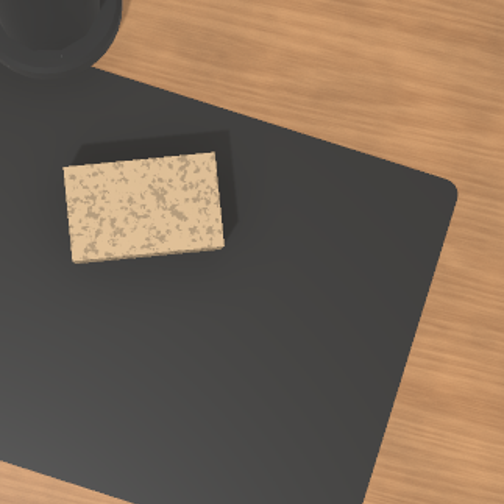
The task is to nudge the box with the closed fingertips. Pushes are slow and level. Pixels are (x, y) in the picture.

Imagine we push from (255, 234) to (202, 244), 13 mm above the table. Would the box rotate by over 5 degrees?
Yes
